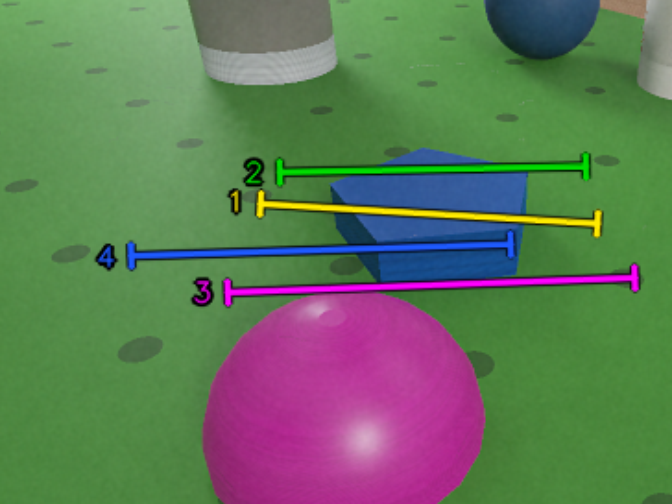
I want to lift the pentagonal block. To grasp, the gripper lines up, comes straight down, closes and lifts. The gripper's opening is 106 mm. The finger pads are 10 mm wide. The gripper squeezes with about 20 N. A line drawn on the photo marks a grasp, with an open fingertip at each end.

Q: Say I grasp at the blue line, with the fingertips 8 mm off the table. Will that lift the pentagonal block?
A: No
